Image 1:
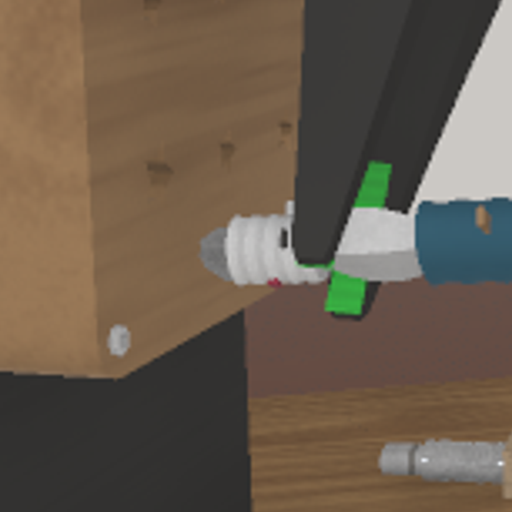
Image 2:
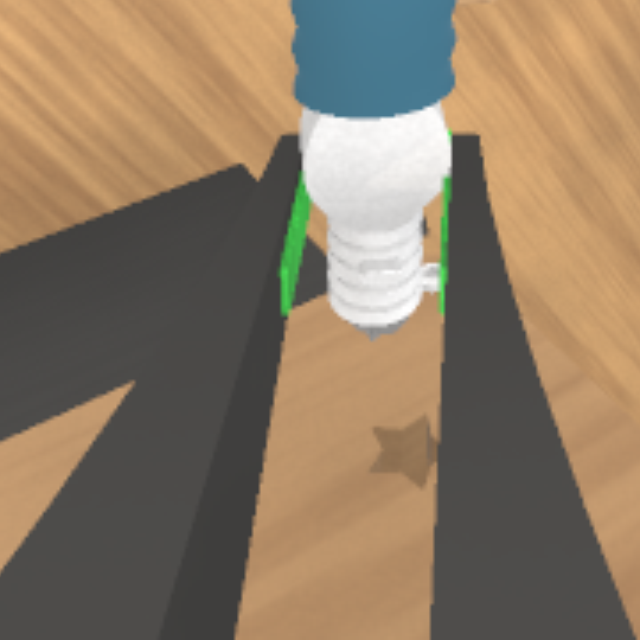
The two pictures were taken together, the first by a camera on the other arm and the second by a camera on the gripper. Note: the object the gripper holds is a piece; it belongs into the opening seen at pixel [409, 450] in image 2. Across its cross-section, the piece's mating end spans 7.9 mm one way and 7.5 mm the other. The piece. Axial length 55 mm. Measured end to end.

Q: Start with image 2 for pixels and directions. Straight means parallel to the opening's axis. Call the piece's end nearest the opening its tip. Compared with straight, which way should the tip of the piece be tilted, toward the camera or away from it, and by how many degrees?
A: Toward the camera, 4°

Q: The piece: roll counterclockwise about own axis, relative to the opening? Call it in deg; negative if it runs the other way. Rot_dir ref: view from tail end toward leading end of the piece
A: -26

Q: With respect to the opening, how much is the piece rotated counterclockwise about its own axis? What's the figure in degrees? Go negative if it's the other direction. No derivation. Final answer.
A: -26

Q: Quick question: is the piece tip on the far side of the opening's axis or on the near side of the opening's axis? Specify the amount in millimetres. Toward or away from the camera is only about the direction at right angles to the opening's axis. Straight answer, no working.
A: 9.6 mm to the far side

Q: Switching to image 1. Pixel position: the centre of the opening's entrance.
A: (158,177)

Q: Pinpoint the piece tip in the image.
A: (203,252)

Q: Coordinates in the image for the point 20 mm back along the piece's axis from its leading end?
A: (340,246)

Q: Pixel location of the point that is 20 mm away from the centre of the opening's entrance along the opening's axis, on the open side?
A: (291,180)

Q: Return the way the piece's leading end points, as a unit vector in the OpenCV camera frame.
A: [-0.92, 0.05, 0.38]

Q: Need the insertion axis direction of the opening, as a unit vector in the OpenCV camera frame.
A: [-0.91, -0.02, 0.41]

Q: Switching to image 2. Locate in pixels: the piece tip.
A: (375,327)

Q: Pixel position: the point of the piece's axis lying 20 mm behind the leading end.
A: (375,182)

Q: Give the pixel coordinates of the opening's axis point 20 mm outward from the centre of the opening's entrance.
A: (411,294)

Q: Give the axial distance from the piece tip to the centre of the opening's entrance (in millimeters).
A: 7.3

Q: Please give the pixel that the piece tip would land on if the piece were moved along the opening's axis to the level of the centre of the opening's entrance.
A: (375,380)

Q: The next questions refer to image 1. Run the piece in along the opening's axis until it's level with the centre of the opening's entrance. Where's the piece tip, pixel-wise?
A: (155,250)
